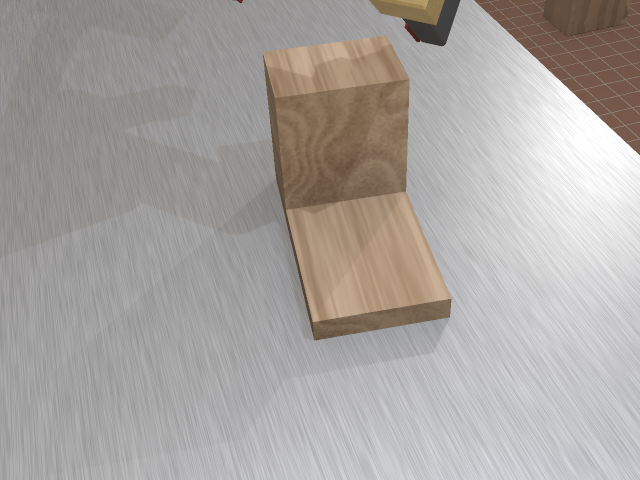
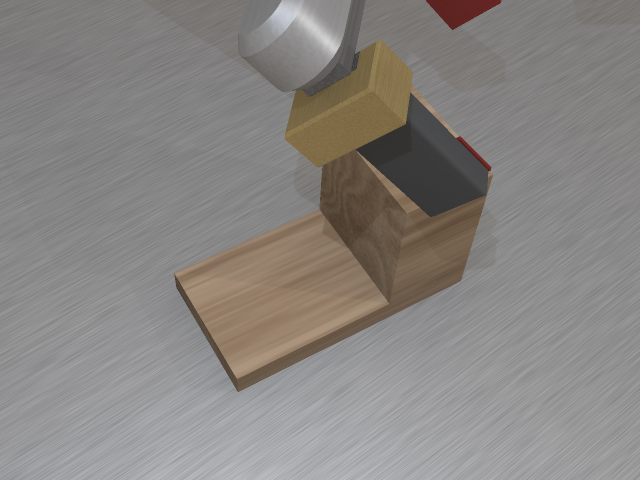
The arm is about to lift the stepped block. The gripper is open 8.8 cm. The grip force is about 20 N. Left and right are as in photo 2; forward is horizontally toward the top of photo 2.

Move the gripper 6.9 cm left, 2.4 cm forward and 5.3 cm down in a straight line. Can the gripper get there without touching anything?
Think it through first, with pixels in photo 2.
Path of the gripper's tip: [470, 92] to [285, 136]
Height above the table: 9.4 cm to 4.1 cm
Nothing is in the way.
Answer: Yes
